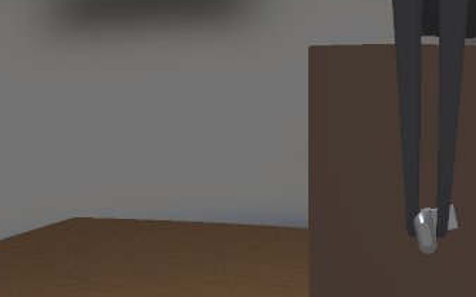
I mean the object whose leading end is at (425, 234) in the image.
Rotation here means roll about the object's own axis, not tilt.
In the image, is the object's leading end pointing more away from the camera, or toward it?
toward

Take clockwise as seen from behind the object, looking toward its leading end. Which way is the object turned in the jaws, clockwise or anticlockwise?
clockwise

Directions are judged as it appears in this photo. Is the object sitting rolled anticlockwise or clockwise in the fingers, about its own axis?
anticlockwise

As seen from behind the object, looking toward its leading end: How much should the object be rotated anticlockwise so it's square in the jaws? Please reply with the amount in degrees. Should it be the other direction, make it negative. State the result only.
+13
